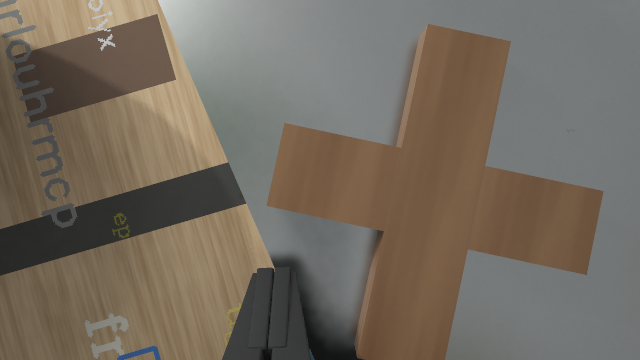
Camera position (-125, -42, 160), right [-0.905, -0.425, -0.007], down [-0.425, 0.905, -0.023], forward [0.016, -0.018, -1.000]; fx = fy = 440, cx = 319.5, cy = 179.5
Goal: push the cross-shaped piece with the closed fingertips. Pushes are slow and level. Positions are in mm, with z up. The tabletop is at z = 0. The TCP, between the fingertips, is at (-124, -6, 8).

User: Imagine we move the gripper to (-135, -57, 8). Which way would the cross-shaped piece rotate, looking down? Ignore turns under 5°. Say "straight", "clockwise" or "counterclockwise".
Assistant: clockwise

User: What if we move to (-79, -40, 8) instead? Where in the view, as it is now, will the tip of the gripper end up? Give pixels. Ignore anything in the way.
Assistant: (200, 137)

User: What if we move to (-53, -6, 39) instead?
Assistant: (32, 196)
